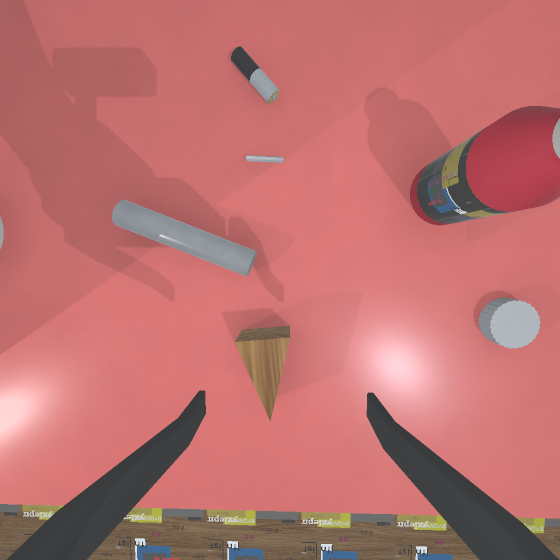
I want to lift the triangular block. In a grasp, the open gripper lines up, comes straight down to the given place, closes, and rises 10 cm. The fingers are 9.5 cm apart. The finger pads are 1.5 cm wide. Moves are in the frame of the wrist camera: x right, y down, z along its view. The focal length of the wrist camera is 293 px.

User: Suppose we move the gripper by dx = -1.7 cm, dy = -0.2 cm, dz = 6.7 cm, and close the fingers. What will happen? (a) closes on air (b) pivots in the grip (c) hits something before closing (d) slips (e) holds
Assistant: a
